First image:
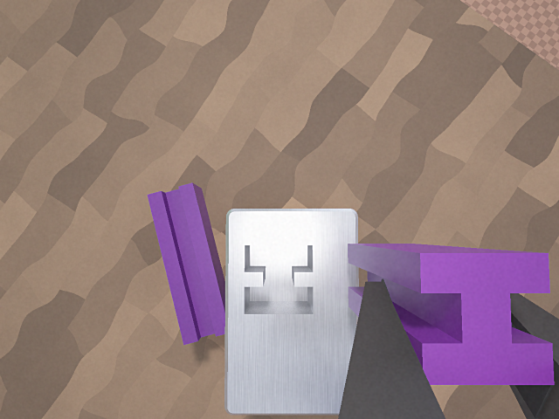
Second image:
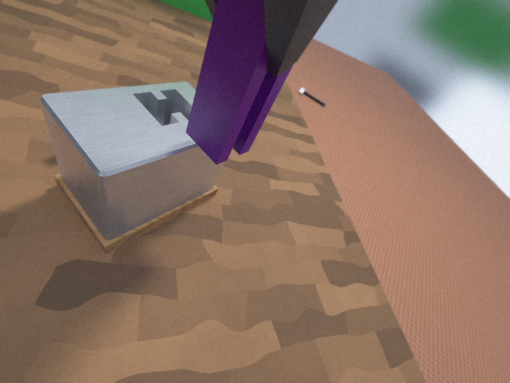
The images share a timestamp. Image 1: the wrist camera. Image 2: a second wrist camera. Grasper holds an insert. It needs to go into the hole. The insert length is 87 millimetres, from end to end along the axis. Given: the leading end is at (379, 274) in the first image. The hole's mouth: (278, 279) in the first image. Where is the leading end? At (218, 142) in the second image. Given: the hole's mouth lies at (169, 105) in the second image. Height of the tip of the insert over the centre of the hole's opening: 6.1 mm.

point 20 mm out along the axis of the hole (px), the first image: (278, 285)
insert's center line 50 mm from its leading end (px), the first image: (421, 291)
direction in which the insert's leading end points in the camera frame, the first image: [0.00, 0.06, 1.00]
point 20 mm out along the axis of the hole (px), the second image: (174, 76)
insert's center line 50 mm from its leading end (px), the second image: (251, 56)
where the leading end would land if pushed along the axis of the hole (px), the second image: (215, 149)
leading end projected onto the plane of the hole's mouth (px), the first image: (375, 273)
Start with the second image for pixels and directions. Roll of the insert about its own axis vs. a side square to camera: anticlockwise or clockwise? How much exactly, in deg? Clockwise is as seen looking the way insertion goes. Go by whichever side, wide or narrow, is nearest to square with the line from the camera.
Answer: clockwise, 36°
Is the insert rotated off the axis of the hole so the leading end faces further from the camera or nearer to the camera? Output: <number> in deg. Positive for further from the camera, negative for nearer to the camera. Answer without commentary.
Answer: 0
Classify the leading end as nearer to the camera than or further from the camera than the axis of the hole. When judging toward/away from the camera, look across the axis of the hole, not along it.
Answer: nearer
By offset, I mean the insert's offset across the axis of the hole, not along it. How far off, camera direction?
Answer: 27.8 mm too close to the camera.
